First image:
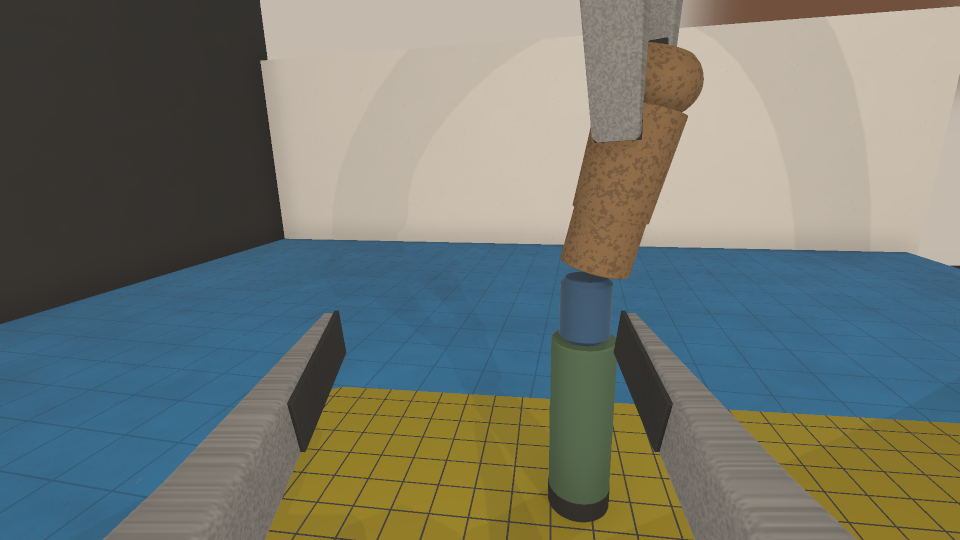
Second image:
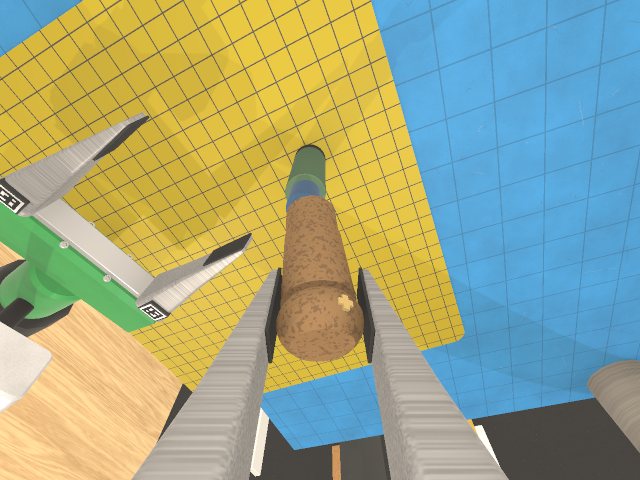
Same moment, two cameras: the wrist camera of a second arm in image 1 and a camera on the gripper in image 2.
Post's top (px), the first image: (586, 276)
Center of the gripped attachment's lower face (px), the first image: (594, 266)
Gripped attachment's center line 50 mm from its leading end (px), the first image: (634, 132)
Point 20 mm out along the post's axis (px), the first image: (588, 224)
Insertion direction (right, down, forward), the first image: [0.02, 0.97, 0.26]
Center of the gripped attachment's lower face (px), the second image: (310, 215)
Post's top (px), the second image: (303, 210)
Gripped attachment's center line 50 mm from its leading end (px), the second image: (317, 288)
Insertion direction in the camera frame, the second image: [0.01, -0.51, 0.86]
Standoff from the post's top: 0.31 cm
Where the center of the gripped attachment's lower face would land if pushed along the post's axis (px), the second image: (310, 213)
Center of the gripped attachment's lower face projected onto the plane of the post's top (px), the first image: (594, 274)
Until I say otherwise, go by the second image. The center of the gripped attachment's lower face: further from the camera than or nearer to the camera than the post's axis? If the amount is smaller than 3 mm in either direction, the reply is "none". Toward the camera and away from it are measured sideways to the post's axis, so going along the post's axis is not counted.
none
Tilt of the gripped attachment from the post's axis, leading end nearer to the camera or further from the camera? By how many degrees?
Nearer, 11.6°
